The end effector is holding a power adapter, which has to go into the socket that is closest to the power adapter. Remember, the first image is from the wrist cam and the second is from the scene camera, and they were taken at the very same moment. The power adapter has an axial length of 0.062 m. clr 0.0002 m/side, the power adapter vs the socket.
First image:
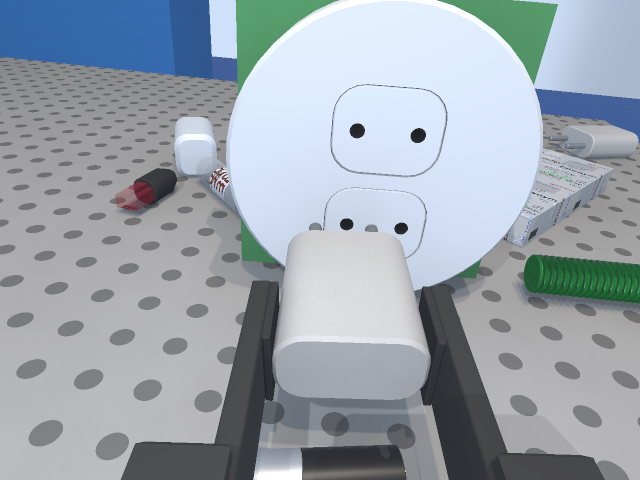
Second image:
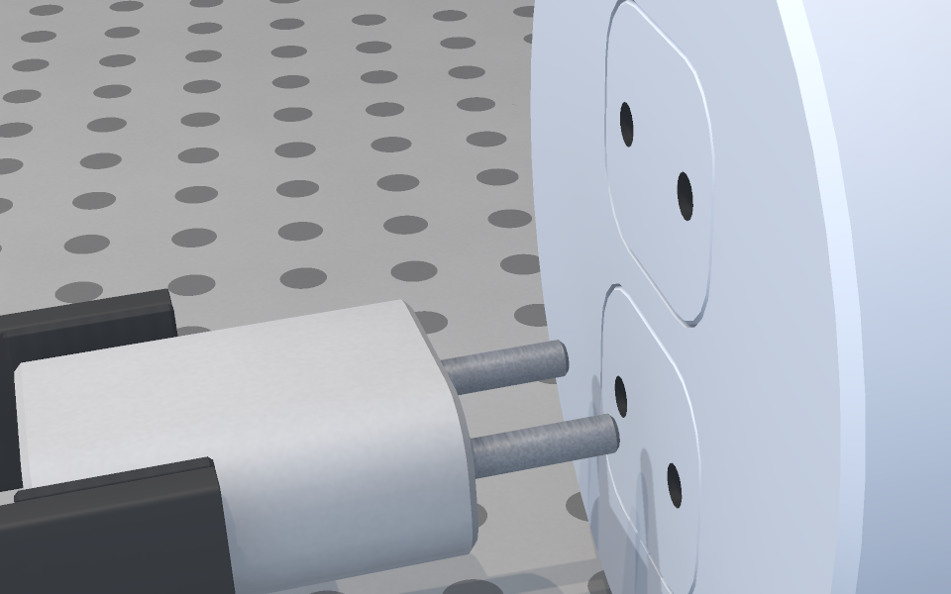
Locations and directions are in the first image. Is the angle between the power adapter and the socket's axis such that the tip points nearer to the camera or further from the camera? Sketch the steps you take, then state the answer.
If it were straight, the power adapter would be seen about 29° from end-on
It's seen about 31° from end-on
Its rear end leans 31 - 29 = 2° further from the camera, so its tip points nearer to the camera
Final answer: Nearer
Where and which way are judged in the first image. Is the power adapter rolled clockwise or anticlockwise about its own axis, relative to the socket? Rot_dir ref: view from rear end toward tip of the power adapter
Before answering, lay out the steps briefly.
Across its tip, its midline runs from (309, 227) to (377, 229)
Matched to the socket, that would run from (309, 225) to (377, 230)
So it's rolled about 2° anticlockwise
Final answer: Anticlockwise
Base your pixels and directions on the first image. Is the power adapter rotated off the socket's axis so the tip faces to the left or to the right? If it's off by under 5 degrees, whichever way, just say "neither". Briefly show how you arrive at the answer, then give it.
Tip at (343, 228)
50 mm back along its center line: (348, 333)
If it were straight, that would be at (345, 326)
The difference has a component of 2.7 px to the right
At about 4.09 px/mm, that's 2.7 / 4.09 = 0.7 mm
Its rear end leans asin(0.7 / 50) = 1° that way, so its tip points to the left
Final answer: neither
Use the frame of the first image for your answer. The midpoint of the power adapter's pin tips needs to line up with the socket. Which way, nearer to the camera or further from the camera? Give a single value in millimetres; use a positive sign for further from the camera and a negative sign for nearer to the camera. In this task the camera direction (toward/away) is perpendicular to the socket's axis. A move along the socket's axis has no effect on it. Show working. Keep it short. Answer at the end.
The first image: tip at (343, 228), socket at (373, 226)
The second image: tip at (589, 393), socket at (646, 439)
Let g be the gap along the axis, d the offset away from the first image's camera, and s the offset to the right in the first image
s ≈ -10.5 mm
In the first image it looks -1.0 mm out along the axis: 0.48 g + 0.87 d + 0.06 s = -1.0
In the second image it looks 5.7 mm out along the axis: 0.96 g + 0.1 d - 0.25 s = 5.7
Solving: g = 3.4 mm, d = -2.3 mm
Final answer: 2.3
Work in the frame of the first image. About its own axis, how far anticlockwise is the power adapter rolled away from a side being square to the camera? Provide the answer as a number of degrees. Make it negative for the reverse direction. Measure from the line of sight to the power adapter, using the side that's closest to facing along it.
-6
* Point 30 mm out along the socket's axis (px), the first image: (381, 275)
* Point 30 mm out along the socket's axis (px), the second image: (374, 477)
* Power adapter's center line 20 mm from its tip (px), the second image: (416, 424)
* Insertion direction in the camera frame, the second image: [0.97, -0.12, 0.19]
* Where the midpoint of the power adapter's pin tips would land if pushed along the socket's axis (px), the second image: (617, 389)
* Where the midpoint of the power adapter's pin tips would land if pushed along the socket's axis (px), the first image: (343, 223)
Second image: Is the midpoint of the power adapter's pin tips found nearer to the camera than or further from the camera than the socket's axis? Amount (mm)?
9.0 mm further
